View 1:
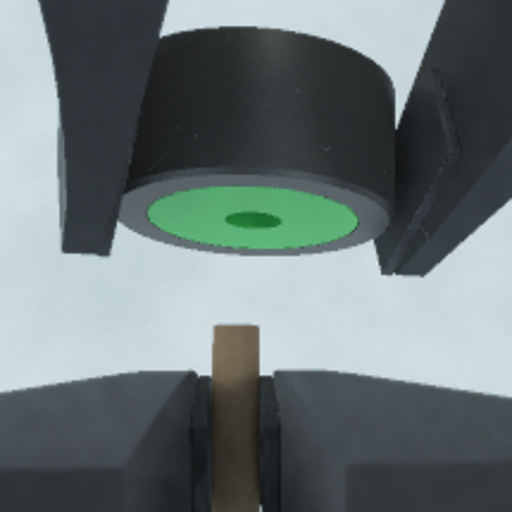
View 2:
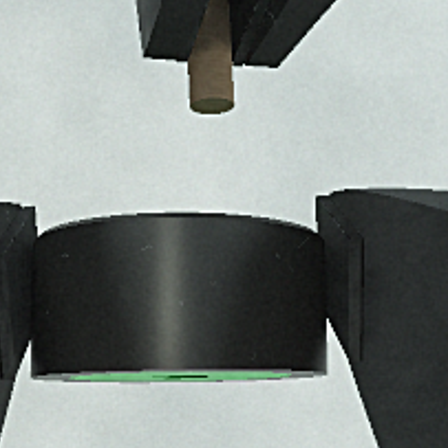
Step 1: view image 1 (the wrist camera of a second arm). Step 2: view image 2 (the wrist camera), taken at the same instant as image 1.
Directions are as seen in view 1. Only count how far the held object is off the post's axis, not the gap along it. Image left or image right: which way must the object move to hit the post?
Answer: Image left

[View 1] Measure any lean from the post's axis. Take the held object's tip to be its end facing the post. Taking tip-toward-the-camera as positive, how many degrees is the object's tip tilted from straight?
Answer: 4 degrees

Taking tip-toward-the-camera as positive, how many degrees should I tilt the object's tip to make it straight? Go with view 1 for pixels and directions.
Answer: -4 degrees

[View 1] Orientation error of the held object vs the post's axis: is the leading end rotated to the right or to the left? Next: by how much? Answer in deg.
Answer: left, 1 degree

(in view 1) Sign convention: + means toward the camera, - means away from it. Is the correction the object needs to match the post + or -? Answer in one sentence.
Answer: The correction is +.

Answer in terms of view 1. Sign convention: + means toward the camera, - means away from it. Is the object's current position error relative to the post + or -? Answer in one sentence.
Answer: The error is -.

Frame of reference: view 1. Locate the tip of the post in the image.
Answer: (236, 326)

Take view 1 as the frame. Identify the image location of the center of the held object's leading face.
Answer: (253, 220)

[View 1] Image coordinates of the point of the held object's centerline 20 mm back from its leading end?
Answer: (256, 96)

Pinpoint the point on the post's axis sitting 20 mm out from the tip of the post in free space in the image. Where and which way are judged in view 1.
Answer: (236, 187)

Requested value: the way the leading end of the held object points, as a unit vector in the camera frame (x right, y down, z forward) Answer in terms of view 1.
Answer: [0.00, 0.99, -0.13]

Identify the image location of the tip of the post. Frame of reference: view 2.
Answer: (212, 106)

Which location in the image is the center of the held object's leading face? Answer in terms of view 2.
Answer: (180, 240)

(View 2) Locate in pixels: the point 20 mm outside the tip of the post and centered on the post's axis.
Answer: (218, 237)

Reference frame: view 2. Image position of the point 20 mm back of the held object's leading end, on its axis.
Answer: (181, 372)

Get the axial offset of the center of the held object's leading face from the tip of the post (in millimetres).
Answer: 17.8 mm

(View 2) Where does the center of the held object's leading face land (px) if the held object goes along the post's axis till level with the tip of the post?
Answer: (176, 131)

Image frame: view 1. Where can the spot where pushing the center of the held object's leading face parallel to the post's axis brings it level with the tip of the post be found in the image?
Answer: (253, 335)

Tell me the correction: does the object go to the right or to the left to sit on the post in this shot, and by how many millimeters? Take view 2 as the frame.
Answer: To the right, 5.6 millimeters
